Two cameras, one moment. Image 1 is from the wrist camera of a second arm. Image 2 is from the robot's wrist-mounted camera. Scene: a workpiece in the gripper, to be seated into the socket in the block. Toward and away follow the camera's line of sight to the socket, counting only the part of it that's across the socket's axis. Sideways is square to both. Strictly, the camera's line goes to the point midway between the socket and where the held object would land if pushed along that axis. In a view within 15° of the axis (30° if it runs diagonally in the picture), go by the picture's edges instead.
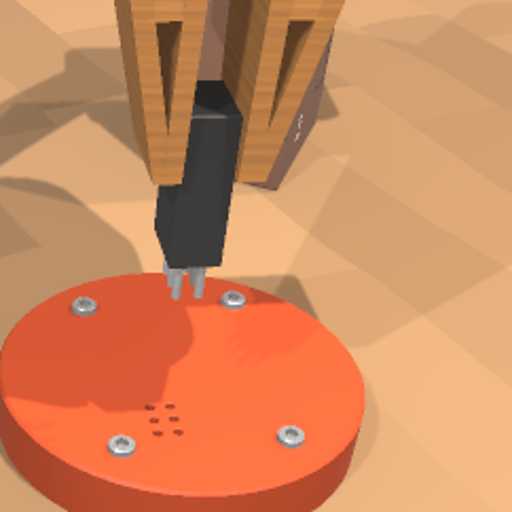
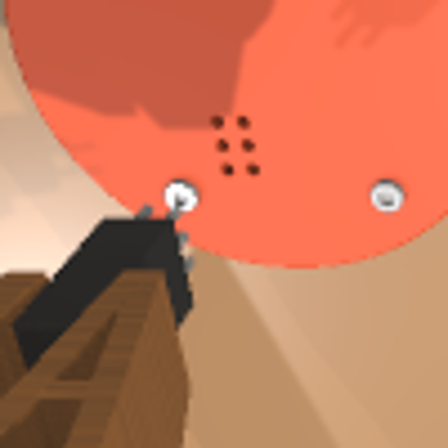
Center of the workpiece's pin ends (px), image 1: [182, 284]
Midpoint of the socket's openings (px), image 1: [164, 418]
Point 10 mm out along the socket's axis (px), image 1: [170, 371]
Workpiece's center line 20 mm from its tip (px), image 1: [197, 165]
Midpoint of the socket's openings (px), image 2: [234, 146]
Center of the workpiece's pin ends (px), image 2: [169, 235]
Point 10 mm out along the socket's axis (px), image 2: [211, 176]
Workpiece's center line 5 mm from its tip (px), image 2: [154, 255]
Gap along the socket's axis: 27 mm
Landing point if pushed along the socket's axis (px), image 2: [236, 146]
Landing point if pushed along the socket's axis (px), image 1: [164, 418]
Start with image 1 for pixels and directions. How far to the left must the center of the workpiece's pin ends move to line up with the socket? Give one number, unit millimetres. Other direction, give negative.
0
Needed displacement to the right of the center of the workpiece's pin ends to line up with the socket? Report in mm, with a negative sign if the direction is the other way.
0
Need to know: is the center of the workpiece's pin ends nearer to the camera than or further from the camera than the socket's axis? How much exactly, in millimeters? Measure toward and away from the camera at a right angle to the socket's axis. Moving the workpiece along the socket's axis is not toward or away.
0 mm
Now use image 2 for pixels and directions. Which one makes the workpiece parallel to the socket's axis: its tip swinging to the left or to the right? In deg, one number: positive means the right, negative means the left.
0
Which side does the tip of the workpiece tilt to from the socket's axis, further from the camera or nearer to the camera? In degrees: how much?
0 degrees
